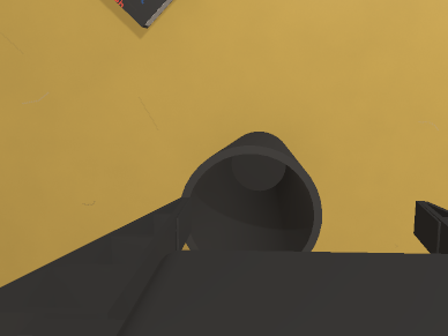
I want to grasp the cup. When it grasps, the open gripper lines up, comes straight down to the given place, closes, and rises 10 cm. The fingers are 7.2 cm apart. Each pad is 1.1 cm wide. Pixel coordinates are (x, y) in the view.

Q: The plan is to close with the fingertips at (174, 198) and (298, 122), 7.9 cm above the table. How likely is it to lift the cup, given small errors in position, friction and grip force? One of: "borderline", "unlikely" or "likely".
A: borderline
